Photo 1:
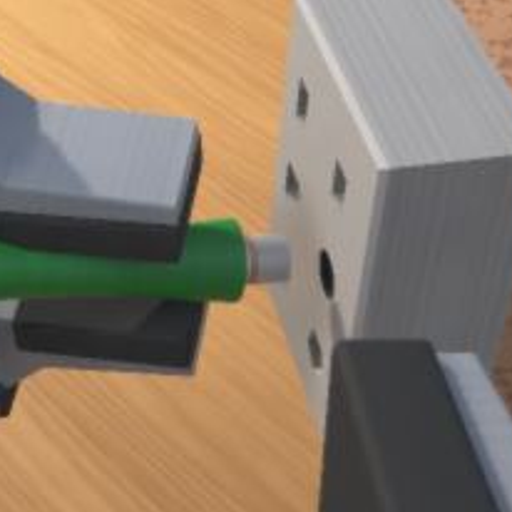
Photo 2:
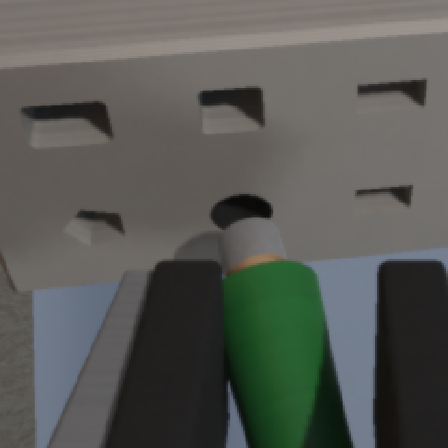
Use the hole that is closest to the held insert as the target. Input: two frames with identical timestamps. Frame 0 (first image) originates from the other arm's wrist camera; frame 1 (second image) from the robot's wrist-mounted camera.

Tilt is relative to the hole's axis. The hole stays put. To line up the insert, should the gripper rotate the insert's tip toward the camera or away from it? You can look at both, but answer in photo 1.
Rotate the tip 7° toward the camera.

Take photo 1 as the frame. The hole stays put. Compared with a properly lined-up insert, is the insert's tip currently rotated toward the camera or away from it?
The tip is rotated 7° away from the camera.

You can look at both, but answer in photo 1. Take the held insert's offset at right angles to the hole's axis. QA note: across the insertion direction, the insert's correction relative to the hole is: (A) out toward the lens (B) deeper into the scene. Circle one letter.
A

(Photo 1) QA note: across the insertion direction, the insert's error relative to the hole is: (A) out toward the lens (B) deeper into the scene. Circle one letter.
B

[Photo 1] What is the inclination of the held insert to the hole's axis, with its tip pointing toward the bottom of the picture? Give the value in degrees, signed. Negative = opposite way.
5

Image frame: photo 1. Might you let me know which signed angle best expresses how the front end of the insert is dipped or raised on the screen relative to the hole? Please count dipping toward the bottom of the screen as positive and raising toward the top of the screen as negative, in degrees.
+5°

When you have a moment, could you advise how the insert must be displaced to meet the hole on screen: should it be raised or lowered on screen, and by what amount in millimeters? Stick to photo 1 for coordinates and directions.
Lowered, 3.2 mm

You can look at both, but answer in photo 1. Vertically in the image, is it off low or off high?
High
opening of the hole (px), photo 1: (326, 274)
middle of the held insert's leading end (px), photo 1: (282, 259)
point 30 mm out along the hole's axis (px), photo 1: (143, 295)
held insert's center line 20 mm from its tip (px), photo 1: (164, 261)
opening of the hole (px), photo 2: (241, 213)
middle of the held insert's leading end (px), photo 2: (247, 236)
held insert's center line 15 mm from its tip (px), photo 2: (275, 344)
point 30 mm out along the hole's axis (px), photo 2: (258, 437)
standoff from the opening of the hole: 6.3 mm
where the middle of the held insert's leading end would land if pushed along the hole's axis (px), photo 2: (244, 195)
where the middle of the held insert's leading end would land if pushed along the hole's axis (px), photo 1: (320, 254)
